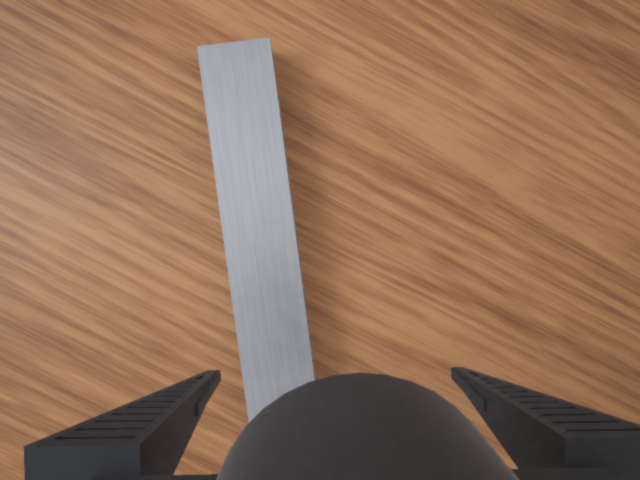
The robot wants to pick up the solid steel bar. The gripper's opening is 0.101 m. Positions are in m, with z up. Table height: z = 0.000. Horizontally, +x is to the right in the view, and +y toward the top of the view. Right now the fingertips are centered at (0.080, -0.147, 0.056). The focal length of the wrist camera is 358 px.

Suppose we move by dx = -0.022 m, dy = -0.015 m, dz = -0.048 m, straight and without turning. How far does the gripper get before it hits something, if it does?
All the way
